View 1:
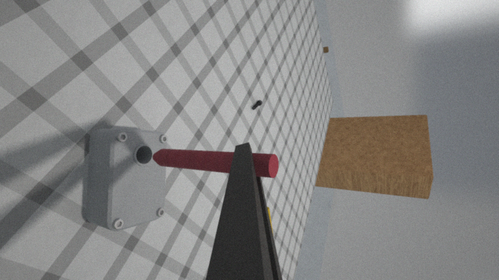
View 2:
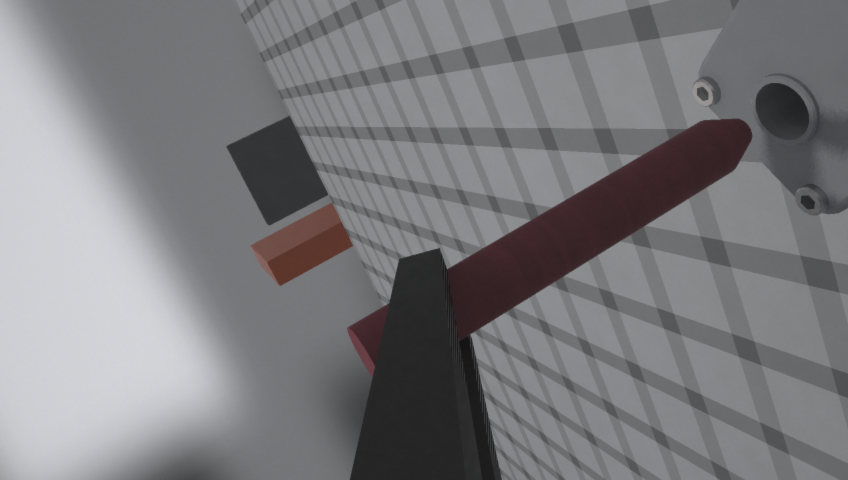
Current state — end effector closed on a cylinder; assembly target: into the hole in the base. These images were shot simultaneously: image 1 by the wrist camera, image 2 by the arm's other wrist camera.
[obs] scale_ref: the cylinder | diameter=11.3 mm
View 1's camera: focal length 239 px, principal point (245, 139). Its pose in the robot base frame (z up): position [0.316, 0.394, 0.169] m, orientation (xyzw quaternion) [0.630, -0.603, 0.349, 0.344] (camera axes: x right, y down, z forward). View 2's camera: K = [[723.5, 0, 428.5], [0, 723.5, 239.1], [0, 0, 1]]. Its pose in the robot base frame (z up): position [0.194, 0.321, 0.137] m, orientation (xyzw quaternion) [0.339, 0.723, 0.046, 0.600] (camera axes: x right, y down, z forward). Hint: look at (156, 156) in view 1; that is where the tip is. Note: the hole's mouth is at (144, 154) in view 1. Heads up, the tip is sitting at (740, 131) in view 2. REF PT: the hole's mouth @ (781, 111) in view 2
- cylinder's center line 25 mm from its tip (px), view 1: (183, 159)
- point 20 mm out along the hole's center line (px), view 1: (164, 156)
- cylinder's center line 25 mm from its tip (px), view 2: (642, 190)
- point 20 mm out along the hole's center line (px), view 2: (707, 156)
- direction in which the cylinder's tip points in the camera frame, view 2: [0.84, -0.47, 0.28]
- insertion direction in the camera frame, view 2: [0.84, -0.47, 0.28]
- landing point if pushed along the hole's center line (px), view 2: (781, 107)
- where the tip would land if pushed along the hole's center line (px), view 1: (145, 156)
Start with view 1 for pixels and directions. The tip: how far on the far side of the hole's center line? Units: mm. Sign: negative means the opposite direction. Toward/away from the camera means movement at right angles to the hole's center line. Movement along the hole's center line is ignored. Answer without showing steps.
1
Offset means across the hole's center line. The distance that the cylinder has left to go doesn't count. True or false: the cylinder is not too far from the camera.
False
